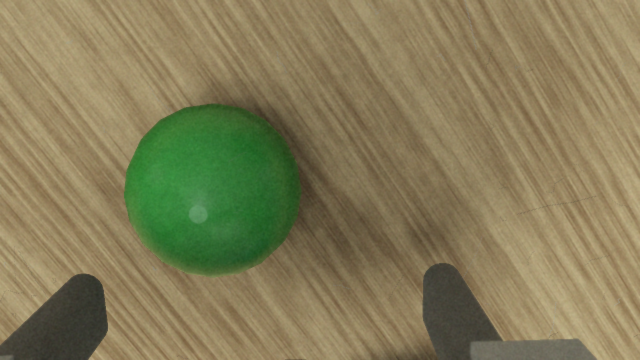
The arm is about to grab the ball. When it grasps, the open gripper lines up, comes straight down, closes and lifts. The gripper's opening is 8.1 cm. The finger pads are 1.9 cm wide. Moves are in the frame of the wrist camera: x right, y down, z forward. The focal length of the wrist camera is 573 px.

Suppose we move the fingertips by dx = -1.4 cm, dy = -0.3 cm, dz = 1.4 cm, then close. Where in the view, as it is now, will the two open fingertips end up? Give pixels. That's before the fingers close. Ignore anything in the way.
[76, 283] and [364, 274]

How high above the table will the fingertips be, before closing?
2.8 cm

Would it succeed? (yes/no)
no
